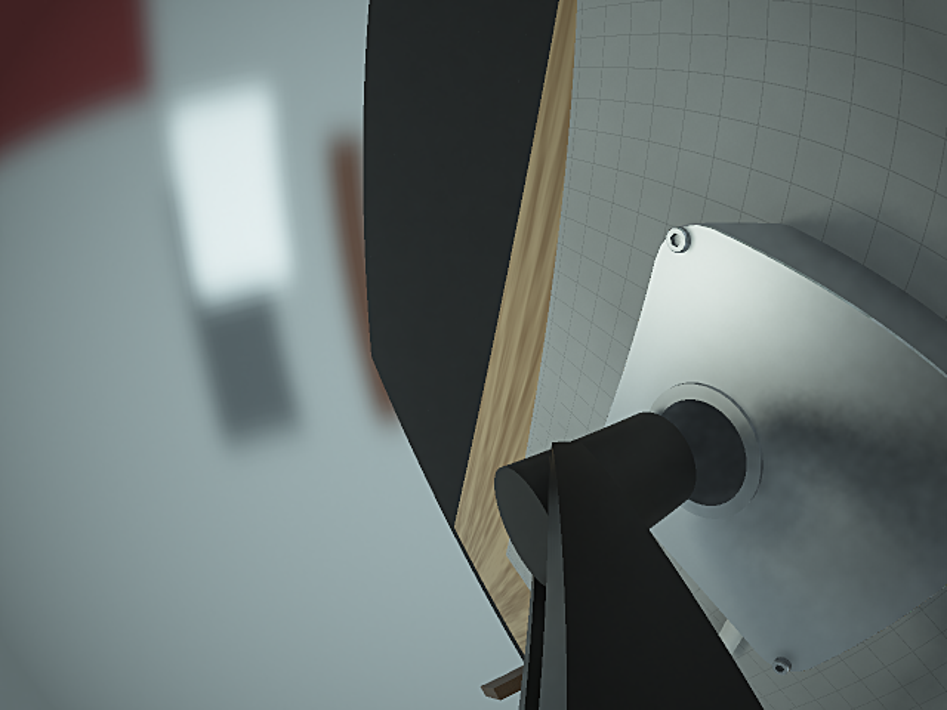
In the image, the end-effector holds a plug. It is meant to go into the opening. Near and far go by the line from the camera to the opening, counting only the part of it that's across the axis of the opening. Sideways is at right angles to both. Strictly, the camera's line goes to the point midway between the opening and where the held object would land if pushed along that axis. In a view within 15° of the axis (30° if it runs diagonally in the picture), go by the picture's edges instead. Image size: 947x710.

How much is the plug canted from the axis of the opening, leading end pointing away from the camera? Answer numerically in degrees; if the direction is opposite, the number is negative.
-3
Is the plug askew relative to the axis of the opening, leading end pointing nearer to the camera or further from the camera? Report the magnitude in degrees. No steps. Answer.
nearer, 3°
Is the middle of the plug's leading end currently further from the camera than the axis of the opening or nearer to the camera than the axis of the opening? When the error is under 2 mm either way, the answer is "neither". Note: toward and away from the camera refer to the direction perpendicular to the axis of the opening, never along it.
further
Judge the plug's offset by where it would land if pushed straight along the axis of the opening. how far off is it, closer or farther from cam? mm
farther, 8 mm
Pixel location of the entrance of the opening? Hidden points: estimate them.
(697, 454)
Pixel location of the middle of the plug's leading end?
(656, 460)
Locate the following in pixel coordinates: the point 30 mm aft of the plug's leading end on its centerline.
(555, 515)
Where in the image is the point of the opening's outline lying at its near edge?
(735, 428)
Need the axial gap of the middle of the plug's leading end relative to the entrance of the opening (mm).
5 mm
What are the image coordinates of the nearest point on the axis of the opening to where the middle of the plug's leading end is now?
(685, 463)
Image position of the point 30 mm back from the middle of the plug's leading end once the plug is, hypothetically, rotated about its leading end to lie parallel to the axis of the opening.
(559, 515)
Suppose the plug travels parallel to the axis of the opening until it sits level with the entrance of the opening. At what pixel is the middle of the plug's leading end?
(669, 452)
